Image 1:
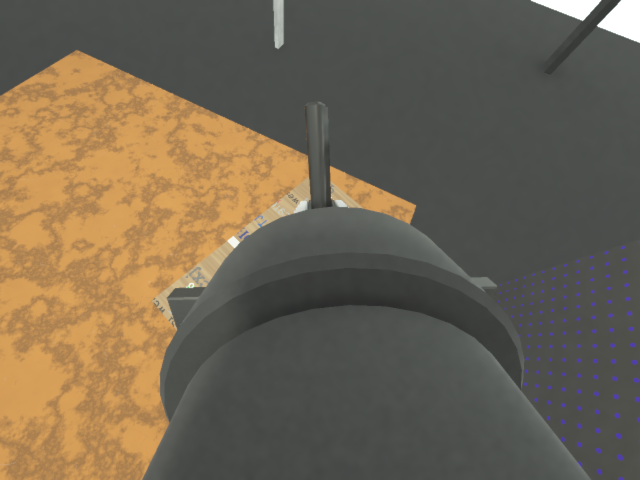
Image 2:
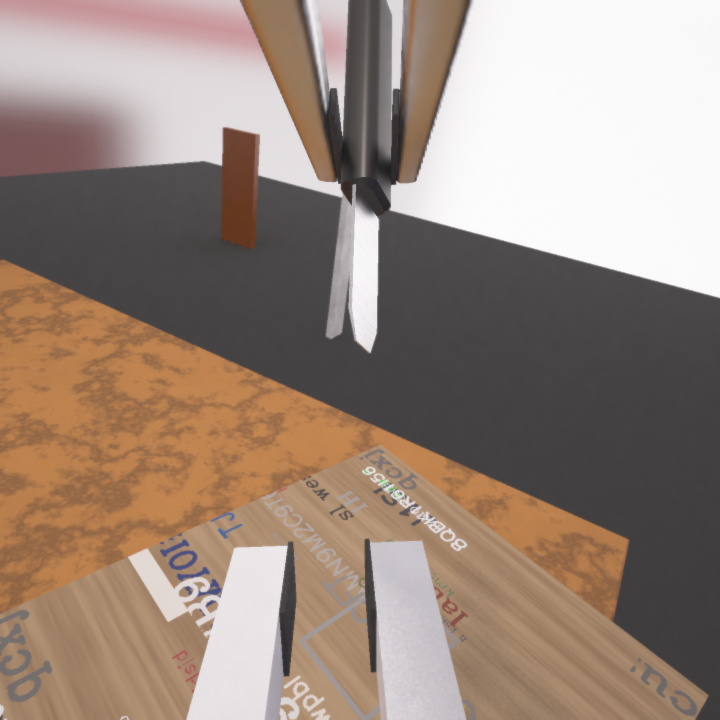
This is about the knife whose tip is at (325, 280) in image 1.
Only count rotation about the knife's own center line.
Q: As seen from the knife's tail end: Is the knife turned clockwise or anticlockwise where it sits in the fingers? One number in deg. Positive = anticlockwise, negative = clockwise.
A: -19
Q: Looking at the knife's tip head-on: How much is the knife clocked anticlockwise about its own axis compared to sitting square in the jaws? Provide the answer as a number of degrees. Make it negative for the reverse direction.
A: 19
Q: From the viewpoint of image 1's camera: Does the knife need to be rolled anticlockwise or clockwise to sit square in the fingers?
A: anticlockwise
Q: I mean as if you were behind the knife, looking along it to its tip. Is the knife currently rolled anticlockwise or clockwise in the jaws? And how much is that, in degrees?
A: clockwise, 19°
